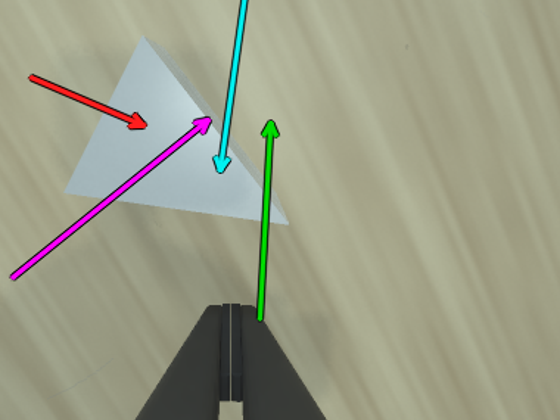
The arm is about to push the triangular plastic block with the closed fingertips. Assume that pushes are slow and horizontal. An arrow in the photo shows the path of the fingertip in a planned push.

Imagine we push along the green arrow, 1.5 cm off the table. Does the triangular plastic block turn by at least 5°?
Yes

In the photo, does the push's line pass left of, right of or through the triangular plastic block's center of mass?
Right of it

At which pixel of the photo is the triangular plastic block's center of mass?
[174, 145]

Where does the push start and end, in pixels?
From [260, 318] to [270, 123]
